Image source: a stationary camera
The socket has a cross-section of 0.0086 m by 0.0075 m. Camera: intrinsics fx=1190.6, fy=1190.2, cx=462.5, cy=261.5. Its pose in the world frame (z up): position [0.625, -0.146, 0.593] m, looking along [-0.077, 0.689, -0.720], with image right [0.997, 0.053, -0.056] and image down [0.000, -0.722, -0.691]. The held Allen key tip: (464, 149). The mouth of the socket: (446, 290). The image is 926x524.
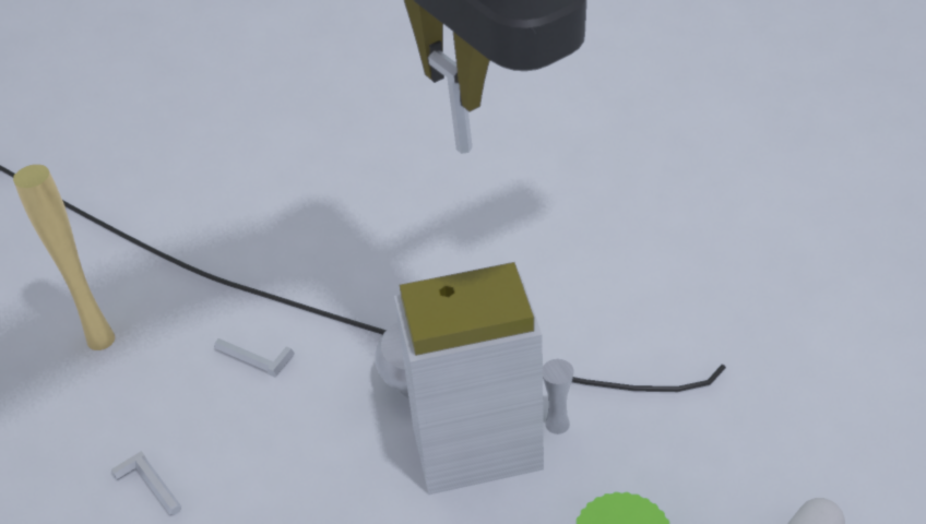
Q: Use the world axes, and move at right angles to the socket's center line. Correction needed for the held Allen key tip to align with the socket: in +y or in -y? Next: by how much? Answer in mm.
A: -y, 26 mm

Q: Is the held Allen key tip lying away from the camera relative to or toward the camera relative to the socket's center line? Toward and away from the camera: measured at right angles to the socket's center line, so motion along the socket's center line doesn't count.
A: away

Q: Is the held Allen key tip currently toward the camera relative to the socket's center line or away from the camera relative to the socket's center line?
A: away

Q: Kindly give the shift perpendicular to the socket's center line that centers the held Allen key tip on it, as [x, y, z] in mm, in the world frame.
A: [-11.9, -26.4, 0.0]

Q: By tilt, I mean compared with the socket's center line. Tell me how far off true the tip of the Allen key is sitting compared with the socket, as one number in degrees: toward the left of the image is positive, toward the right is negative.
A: -2°

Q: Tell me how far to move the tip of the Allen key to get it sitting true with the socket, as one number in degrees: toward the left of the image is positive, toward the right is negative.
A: 2°

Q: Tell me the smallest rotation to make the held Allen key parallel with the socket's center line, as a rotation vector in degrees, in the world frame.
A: [1, 2, 0]

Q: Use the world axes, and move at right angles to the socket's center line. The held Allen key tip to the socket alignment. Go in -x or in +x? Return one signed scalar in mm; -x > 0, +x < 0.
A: 12

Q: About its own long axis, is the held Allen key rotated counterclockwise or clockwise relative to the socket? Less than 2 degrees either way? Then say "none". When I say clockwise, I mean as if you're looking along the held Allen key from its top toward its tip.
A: counterclockwise

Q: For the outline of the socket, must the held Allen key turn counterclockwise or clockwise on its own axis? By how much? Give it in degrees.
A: clockwise, 24 degrees

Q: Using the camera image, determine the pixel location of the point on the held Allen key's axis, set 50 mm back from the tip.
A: (454, 66)

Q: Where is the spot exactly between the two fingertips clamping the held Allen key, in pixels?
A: (452, 92)

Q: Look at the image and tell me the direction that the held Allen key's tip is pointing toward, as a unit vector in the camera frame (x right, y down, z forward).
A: [0.09, 0.70, 0.71]

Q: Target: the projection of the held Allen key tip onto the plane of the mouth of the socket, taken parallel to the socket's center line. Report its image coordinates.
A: (472, 254)
